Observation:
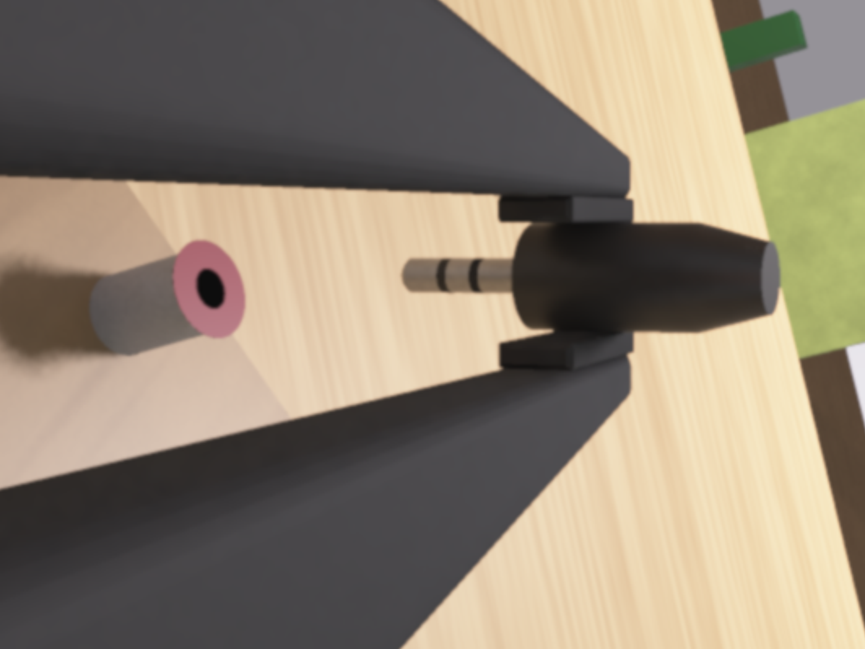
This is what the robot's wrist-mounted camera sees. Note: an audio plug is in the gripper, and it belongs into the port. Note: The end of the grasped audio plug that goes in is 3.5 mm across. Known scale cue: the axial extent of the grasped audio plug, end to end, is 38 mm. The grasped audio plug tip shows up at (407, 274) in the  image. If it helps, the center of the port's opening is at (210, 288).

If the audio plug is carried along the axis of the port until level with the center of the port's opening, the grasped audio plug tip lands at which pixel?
(245, 321)
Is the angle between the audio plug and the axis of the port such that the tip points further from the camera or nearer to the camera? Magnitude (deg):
further, 3°
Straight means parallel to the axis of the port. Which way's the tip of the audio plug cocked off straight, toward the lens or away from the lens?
Away
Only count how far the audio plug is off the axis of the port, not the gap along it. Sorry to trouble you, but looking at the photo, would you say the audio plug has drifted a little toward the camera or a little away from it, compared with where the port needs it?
away
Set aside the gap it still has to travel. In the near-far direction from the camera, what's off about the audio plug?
It's too far from the camera.
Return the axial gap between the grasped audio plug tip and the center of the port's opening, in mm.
19.5 mm
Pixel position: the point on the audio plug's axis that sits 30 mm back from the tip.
(691, 277)
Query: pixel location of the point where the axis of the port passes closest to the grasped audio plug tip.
(375, 239)
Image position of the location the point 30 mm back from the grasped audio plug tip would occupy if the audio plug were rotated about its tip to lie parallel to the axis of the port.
(683, 196)
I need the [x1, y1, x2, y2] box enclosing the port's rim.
[195, 268, 225, 309]
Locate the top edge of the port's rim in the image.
(204, 268)
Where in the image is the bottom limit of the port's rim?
(216, 309)
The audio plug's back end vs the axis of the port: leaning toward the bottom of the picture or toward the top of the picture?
down
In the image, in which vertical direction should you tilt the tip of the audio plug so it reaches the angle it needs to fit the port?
Down
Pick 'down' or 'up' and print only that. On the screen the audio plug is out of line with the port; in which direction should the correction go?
up
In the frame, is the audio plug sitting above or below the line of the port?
Below
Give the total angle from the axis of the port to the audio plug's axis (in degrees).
15°
